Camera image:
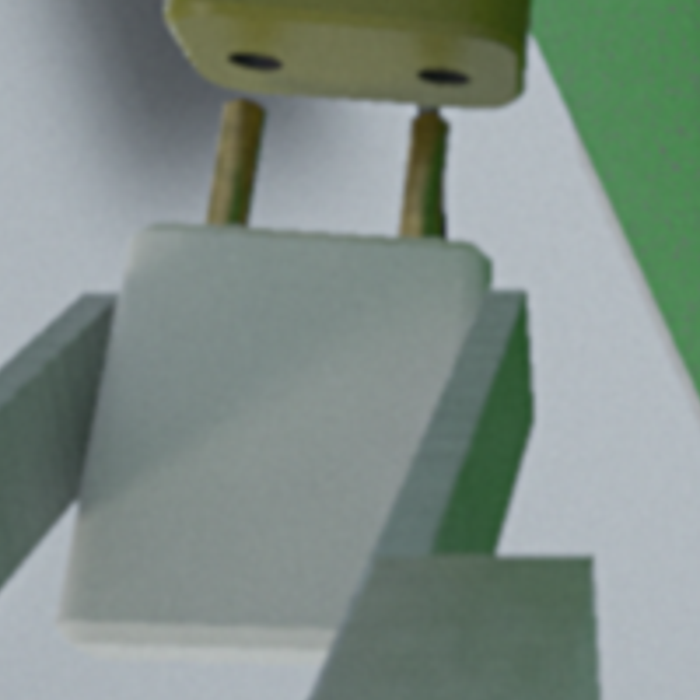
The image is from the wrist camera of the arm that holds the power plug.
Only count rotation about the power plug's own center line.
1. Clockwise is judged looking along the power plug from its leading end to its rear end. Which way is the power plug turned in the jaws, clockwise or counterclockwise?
counterclockwise
